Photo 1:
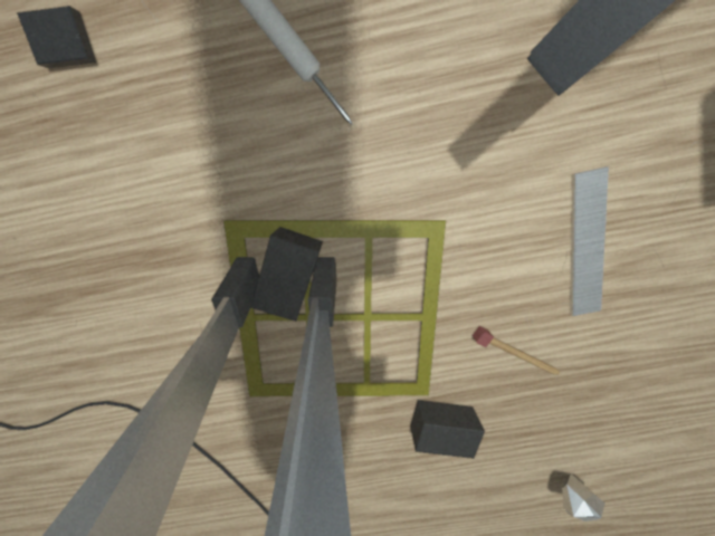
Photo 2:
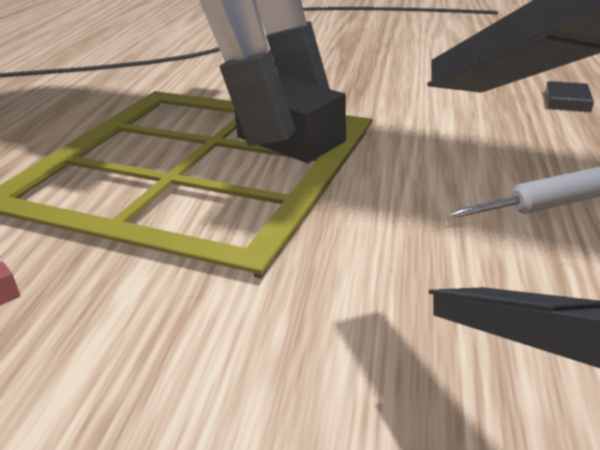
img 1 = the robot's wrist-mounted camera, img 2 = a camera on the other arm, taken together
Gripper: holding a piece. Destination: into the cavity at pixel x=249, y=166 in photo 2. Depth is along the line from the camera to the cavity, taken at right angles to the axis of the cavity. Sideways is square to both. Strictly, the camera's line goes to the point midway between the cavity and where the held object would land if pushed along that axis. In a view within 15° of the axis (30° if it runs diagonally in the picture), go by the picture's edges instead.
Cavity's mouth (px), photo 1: (337, 278)
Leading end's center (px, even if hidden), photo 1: (291, 266)
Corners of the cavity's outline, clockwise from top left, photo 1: (308, 237), (364, 237), (364, 314), (312, 314)
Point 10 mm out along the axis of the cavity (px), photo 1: (336, 284)
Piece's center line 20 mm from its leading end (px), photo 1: (285, 278)
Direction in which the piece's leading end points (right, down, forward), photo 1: [-0.03, -0.34, 0.94]
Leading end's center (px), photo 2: (291, 140)
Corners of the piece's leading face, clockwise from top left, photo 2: (239, 138), (276, 119), (344, 142), (307, 163)
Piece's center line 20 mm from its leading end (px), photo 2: (288, 98)
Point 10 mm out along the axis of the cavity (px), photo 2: (247, 144)
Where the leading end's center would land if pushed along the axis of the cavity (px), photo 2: (291, 142)
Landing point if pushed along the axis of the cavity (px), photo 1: (292, 266)
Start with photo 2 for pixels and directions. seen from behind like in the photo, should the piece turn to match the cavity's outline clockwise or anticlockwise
anticlockwise
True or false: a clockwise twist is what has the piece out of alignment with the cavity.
True
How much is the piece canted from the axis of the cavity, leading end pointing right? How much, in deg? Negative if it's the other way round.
1
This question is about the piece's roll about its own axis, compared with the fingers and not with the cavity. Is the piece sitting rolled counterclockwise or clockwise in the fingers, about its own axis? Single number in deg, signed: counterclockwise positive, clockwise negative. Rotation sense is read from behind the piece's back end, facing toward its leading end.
-20
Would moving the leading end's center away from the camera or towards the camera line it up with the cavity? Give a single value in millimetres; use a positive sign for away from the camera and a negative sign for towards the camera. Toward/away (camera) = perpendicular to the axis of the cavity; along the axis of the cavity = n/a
-21.3
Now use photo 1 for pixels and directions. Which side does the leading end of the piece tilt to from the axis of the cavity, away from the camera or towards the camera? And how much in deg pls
0°
